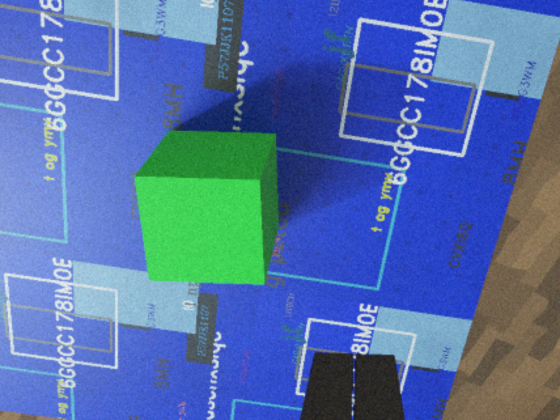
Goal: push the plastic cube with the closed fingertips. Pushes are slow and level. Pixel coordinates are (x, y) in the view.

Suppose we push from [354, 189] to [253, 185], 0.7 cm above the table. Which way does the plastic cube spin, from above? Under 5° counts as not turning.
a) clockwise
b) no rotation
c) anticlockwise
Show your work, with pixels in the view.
In the view, it goes mostly left.
The center of mass is at [214, 204]. Projected to the push's height, it's at [223, 186].
The push's line passes through the center of mass.
Pushing left, through the center of mass, slides it with almost no turn.
Answer: b
